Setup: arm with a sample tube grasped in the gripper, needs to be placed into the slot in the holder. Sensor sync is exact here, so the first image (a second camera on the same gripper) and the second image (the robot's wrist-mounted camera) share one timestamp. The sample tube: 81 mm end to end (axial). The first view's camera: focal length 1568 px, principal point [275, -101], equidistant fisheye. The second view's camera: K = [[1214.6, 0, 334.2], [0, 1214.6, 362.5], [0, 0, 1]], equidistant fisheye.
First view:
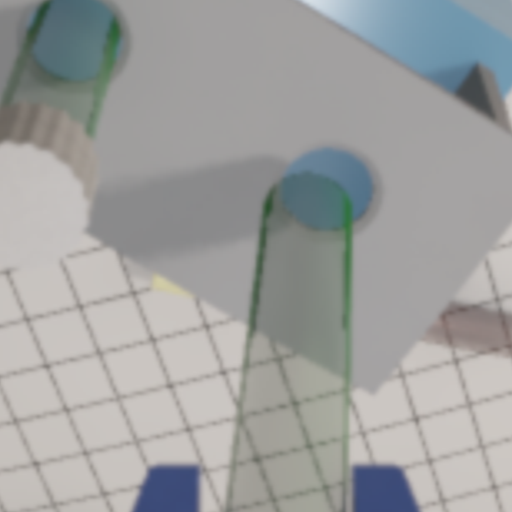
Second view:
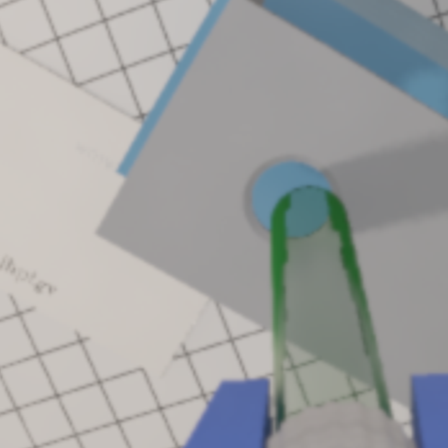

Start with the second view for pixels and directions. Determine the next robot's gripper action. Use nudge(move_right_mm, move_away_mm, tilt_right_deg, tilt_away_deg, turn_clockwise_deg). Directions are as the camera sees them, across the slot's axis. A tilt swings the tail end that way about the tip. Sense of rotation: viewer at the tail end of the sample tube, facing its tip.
nudge(-2.6, -0.7, -3, 1, 0)
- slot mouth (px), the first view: [327, 193]
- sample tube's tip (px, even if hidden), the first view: [307, 209]
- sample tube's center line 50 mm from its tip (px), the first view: [290, 453]
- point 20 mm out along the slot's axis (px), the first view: [332, 270]
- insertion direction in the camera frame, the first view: [0.00, -0.27, 0.96]
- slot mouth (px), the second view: [292, 202]
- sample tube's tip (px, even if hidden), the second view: [309, 221]
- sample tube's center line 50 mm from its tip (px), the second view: [327, 370]
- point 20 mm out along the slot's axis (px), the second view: [287, 248]
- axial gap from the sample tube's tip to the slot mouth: 6.5 mm
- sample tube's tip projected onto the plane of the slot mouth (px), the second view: [310, 208]
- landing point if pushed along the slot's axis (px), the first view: [306, 186]
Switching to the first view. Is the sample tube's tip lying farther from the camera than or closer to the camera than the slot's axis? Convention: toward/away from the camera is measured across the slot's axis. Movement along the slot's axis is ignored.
closer
